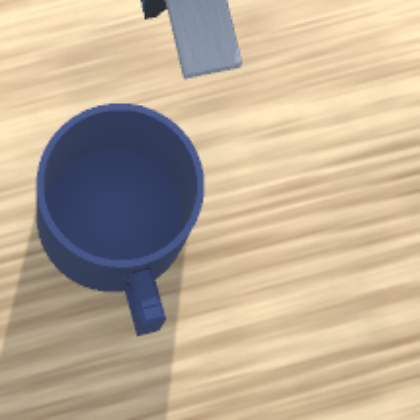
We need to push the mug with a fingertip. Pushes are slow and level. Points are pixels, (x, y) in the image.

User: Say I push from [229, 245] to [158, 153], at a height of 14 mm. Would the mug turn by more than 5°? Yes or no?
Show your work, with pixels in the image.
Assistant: In the image, it goes mostly up.
The center of mass is at [118, 215]. Projected to the push's height, it's at [116, 222].
The push's line passes right of the center of mass.
Pushing up, right of the center of mass, turns it counterclockwise.
Answer: Yes
